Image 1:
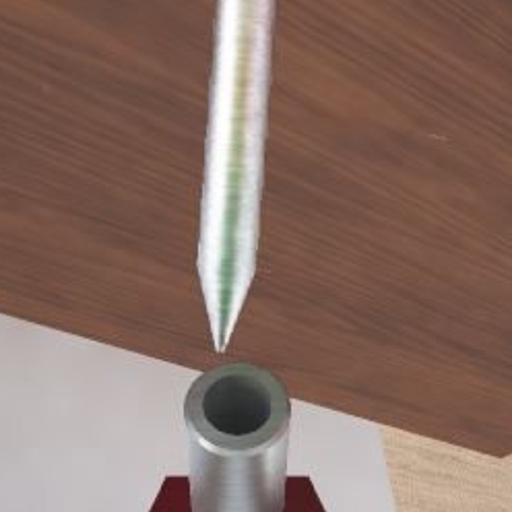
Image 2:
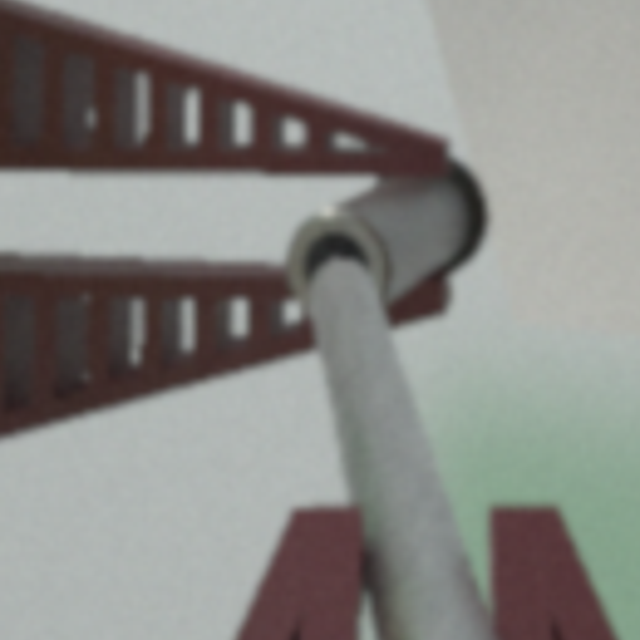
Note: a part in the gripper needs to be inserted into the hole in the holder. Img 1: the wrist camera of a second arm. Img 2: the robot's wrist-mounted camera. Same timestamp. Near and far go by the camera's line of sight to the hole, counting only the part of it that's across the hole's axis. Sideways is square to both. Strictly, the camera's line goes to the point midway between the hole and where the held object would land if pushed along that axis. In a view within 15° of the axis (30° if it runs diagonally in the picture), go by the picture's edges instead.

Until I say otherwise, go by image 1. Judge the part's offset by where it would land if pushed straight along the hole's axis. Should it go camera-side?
Yes.

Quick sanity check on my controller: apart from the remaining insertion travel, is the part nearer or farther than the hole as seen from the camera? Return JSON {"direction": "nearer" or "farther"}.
{"direction": "farther"}

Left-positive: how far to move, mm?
-1.5 mm

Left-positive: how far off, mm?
1.5 mm

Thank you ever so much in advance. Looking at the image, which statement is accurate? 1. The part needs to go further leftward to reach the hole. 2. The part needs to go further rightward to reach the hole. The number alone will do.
2

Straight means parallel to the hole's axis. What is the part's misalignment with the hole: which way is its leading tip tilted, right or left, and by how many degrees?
Left, 5 degrees

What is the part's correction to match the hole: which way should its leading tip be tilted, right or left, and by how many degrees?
Right, 5 degrees

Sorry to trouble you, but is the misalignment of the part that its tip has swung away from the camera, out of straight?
No

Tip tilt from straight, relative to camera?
26° toward the camera.
